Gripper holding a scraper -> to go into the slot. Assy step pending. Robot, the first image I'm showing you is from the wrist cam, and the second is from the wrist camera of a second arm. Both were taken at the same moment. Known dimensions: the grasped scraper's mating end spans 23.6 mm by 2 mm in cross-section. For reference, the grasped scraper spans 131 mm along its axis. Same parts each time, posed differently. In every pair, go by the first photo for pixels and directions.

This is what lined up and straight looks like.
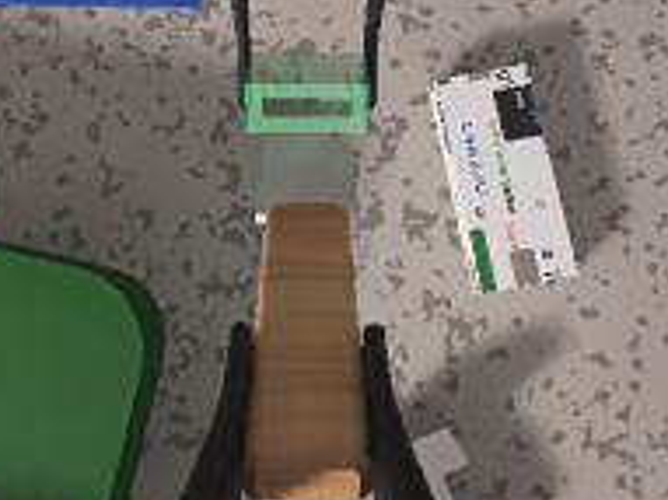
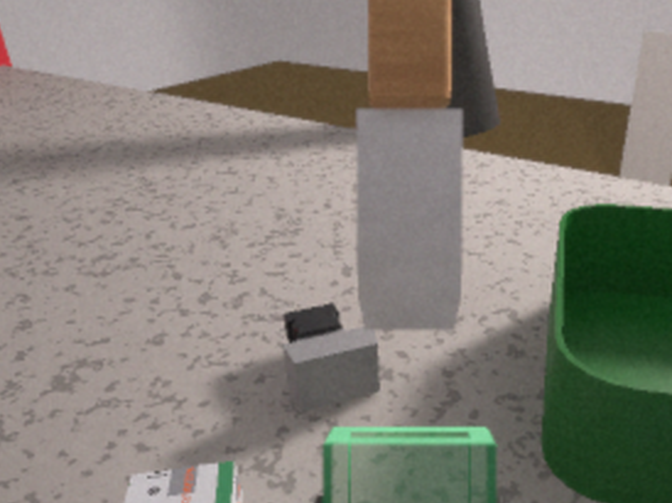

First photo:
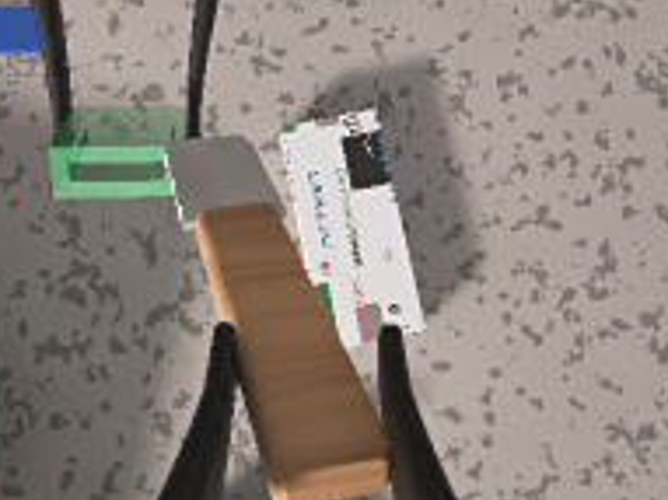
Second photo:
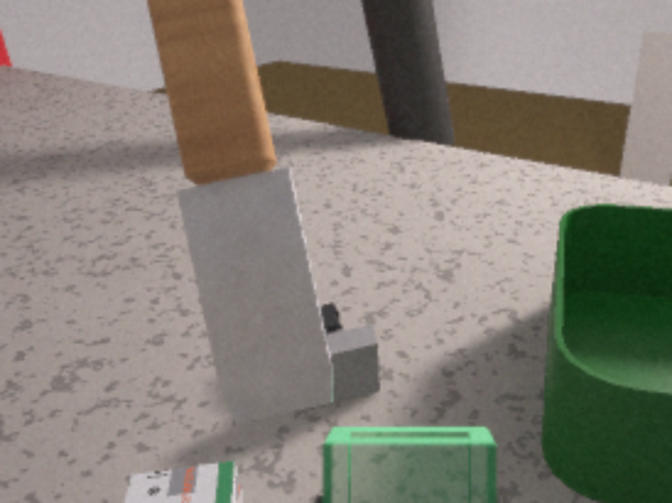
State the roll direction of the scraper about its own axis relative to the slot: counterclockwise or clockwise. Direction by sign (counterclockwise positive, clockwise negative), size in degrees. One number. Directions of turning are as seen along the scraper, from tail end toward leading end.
0.0

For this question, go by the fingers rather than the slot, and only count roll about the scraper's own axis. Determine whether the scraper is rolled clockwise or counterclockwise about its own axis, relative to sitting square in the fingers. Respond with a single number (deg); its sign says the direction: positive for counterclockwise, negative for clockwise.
0.0

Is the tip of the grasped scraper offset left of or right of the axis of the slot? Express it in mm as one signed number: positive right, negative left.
21
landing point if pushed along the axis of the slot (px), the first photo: (206, 129)
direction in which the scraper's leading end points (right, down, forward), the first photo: [-0.23, -0.27, 0.94]
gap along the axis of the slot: 8 mm

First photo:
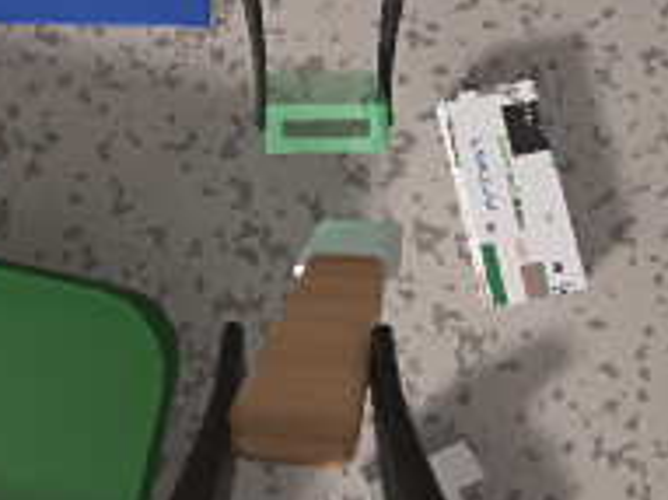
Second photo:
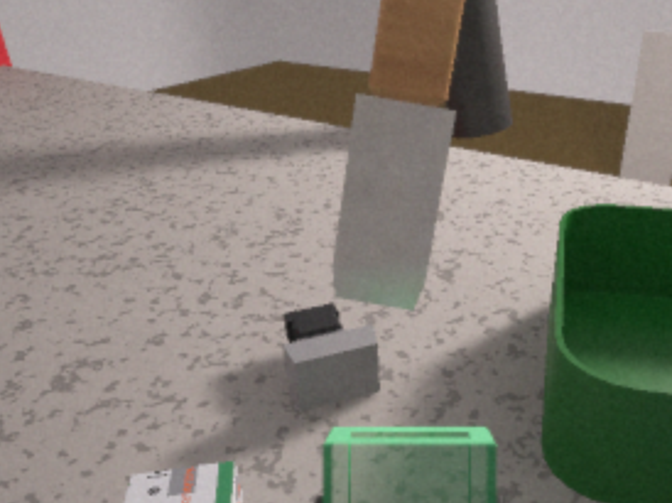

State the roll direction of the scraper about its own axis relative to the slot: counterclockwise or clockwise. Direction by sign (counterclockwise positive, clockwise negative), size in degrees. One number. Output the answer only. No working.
0.0

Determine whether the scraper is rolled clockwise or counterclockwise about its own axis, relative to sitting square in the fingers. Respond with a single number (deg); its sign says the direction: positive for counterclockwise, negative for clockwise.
-0.8

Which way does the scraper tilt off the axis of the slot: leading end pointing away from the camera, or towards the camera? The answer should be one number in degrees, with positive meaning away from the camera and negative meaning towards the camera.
15.2

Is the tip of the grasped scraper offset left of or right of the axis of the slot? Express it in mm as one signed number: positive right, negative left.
6
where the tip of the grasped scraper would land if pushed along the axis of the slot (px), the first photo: (354, 179)
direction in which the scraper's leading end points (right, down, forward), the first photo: [0.16, -0.03, 0.99]
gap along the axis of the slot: 30 mm
